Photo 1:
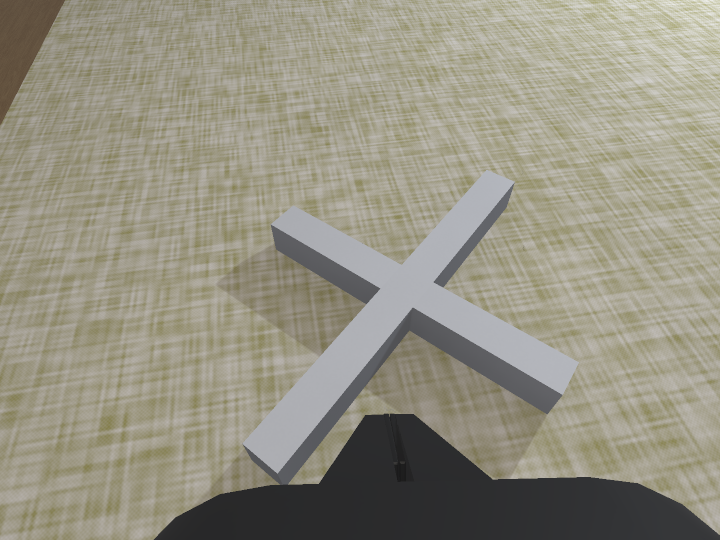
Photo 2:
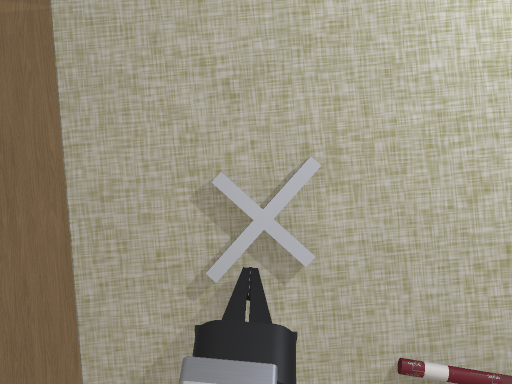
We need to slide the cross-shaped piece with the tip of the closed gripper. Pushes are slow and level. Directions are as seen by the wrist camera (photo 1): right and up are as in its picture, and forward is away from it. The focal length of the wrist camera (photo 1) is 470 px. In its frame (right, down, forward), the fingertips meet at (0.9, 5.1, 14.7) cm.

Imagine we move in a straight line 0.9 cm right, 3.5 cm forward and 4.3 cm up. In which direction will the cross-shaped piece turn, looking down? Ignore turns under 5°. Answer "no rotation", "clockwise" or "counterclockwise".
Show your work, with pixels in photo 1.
The push goes from (389, 433) to (406, 291).
In photo 1, it goes mostly up.
The center of mass is at (405, 297).
The push's line passes through the center of mass.
Pushing up, through the center of mass, slides it with almost no turn.
Answer: no rotation

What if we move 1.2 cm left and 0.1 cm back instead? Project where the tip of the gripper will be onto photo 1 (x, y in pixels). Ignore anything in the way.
(352, 434)

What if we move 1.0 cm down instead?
(389, 465)

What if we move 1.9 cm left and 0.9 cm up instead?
(329, 403)

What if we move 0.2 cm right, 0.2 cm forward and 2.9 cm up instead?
(394, 340)
